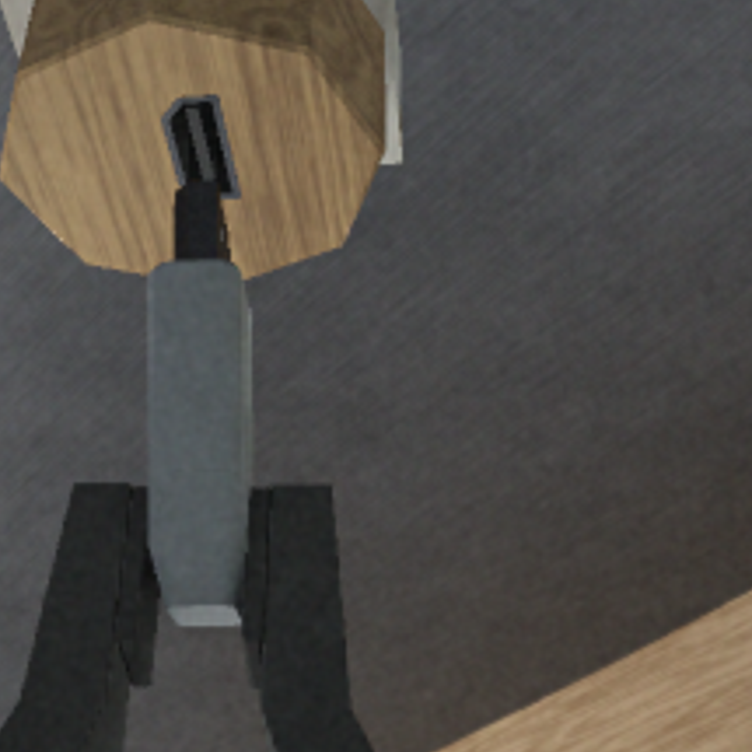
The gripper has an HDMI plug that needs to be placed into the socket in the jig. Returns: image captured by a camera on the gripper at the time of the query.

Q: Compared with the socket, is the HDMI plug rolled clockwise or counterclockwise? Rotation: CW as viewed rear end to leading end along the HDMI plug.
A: clockwise

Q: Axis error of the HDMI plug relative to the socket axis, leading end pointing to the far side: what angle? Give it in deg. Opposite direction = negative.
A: -16

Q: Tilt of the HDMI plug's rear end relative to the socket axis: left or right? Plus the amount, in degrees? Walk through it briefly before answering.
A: Leading end at x=201, y=209
30 mm back along its center line: x=203, y=495
If it were straight, that would be at x=180, y=458
The difference has a component of 26.1 px right
At about 10.78 px/mm, that's 26.1 / 10.78 = 2.4 mm
Its rear end leans asin(2.4 / 30) = 5° that way, so its leading end points left
=> 5 deg right

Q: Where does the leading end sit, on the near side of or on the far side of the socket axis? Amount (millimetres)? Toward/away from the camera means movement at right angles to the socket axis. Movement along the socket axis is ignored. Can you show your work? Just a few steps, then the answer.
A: Leading end at x=201, y=209, socket at x=200, y=150
Gap along the axis ≈ 11.7 mm
Pushed straight in, it lands at x=209, y=128
Its miss has a component of 22.1 px to the near side
Scale that way ≈ 6.43 px/mm
Offset = 22.1 / 6.43 = 3.4 mm
=> 3.4 mm to the near side
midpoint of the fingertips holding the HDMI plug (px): x=206, y=514
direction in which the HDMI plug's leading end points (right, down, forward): [-0.05, -0.92, 0.38]
